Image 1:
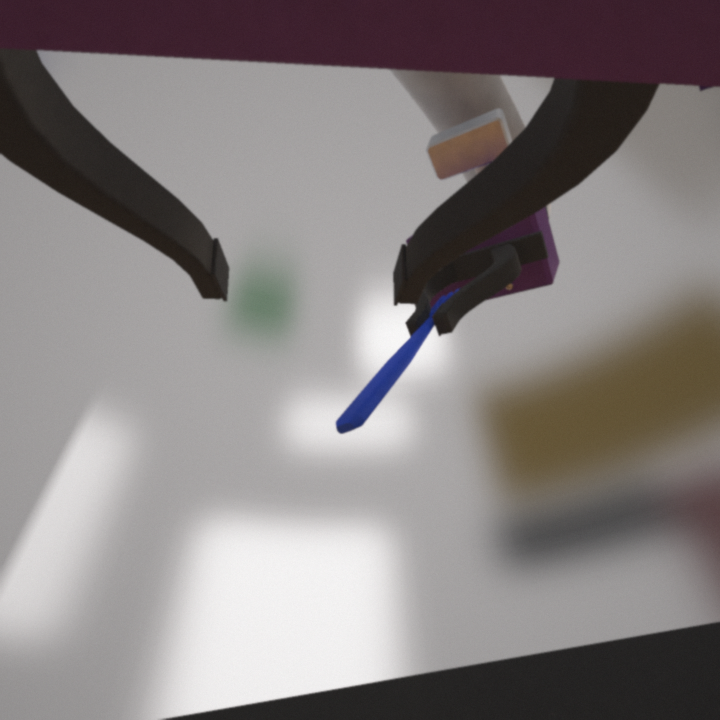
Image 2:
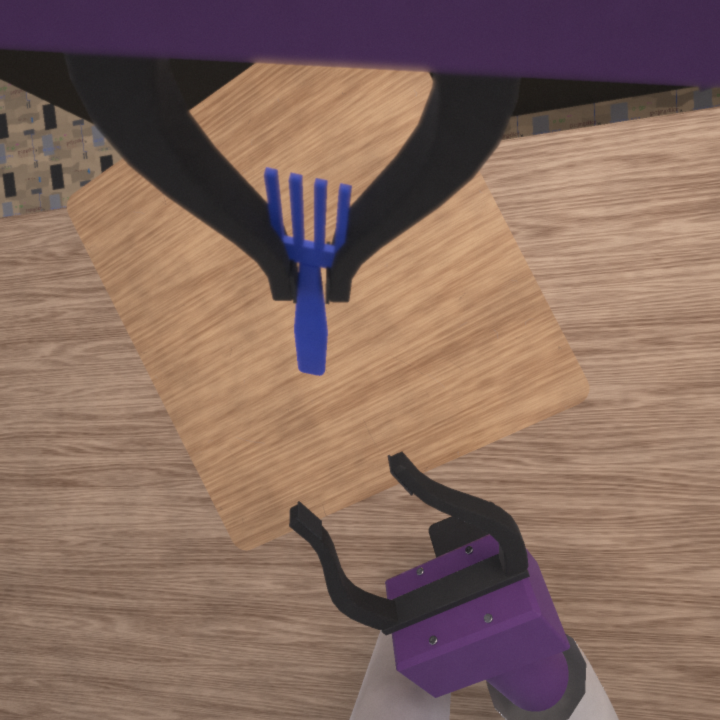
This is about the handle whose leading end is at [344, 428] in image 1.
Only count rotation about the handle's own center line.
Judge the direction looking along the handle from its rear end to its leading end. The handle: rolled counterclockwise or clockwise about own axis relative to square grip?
Clockwise
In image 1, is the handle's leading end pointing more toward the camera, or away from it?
Toward
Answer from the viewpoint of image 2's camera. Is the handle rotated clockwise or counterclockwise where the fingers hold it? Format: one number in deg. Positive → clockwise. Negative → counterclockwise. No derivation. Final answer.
11
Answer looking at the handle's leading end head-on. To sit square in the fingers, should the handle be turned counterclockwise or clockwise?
Clockwise
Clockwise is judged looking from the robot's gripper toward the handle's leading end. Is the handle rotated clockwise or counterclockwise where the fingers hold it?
Clockwise
